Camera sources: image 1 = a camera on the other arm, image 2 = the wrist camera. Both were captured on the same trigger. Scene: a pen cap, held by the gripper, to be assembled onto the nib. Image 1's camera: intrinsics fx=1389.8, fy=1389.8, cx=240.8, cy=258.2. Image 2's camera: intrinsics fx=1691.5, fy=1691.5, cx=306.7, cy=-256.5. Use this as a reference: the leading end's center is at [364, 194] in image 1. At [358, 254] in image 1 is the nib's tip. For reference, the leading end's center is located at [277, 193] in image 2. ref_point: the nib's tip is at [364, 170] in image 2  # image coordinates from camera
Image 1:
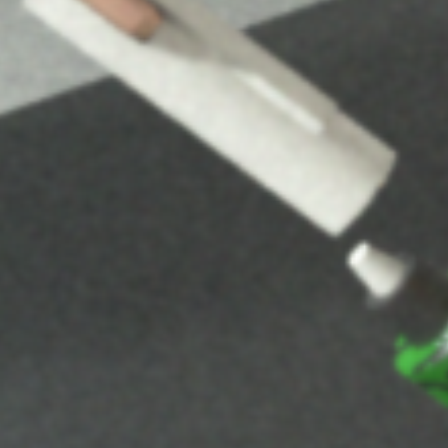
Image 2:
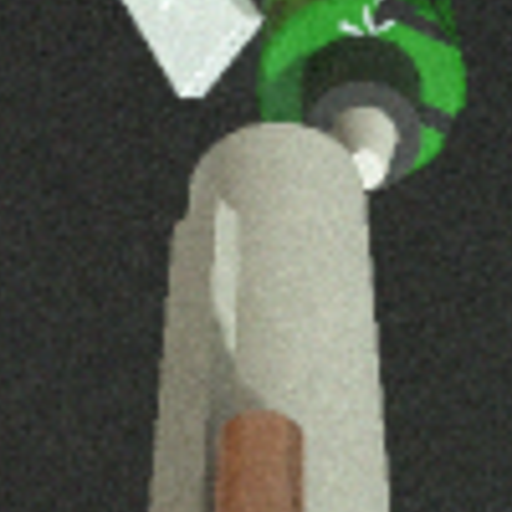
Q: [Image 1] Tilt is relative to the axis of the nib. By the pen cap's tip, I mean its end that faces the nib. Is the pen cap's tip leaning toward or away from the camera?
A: It's leaning toward the camera.

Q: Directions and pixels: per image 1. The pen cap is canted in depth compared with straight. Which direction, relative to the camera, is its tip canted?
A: Toward the camera
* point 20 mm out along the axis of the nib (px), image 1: [251, 172]
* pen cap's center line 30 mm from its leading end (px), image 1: [196, 69]
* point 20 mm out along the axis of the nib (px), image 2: [370, 296]
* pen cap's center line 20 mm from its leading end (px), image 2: [277, 367]
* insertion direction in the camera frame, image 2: [0.01, -0.23, 0.97]
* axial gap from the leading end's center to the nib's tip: 5.0 mm
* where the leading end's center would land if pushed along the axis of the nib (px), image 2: [278, 165]
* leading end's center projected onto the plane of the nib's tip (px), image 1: [391, 215]

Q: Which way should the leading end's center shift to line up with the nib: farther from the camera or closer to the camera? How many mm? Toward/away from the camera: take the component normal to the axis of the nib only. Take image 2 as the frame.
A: farther, 0.4 mm

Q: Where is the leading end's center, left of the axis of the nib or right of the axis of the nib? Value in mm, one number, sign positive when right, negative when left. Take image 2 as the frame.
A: -7.4

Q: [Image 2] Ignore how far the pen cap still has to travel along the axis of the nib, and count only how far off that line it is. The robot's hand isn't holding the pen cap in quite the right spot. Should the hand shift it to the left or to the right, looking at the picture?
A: It should shift it to the right.
